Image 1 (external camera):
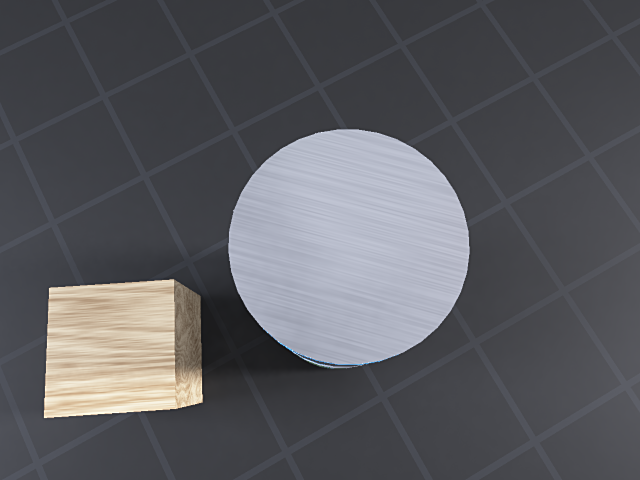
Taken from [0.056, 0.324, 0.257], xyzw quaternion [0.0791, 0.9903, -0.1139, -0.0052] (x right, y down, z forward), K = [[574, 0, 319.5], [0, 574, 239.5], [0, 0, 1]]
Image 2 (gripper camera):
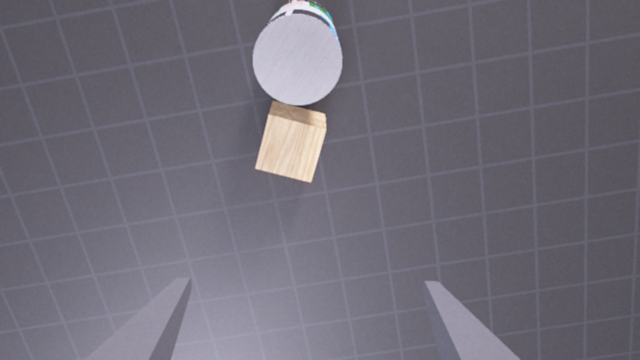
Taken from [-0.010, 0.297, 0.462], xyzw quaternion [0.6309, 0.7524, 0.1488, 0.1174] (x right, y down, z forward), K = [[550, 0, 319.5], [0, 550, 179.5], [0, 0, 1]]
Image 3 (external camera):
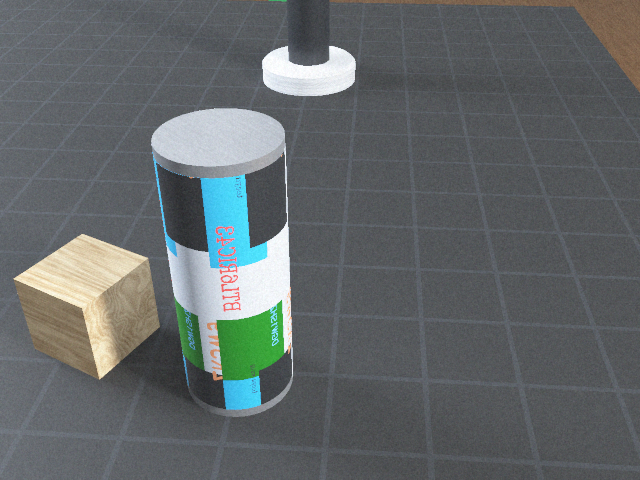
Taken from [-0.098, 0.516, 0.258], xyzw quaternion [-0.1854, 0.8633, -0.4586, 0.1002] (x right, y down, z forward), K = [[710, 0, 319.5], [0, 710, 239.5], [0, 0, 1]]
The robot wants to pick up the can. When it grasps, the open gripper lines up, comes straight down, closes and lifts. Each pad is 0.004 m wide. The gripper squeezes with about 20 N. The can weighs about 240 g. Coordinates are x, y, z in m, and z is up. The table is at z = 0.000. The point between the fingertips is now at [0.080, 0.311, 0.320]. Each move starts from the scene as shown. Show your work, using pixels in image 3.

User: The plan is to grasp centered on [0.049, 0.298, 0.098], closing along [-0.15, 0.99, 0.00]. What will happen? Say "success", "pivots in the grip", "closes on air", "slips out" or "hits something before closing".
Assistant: Open fingertips: [185, 258] and [248, 174]
Their height above the table: 0.098 m
Way in: clear.
The fingers overlap it by 0.036 m from their tips.
Width at the pads: 0.052 m
Once gripped, the pads press on it head-on.
Weight: about 240 g
Center of mass: [230, 270], 0.002 m horizontally from the middle of where it's gripped
The pads can hold that.
Answer: success

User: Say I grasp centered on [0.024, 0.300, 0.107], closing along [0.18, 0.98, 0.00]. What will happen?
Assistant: Open fingertips: [209, 249] and [317, 174]
Their height above the table: 0.107 m
Way in: clear.
The fingers overlap it by 0.027 m from their tips.
They meet a corner or a slope.
That's too steep for friction to hold.
Answer: It slips out as the fingers close.
